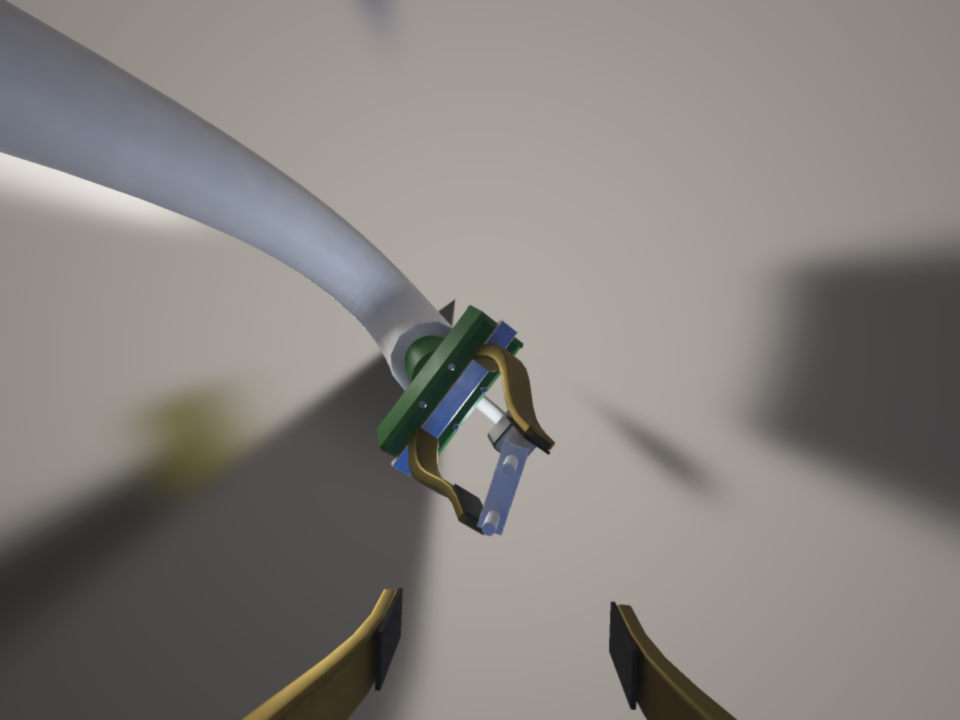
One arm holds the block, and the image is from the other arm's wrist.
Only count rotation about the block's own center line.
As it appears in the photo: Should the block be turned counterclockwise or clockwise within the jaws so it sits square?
Clockwise
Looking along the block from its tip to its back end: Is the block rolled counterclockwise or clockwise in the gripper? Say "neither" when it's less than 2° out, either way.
Counterclockwise
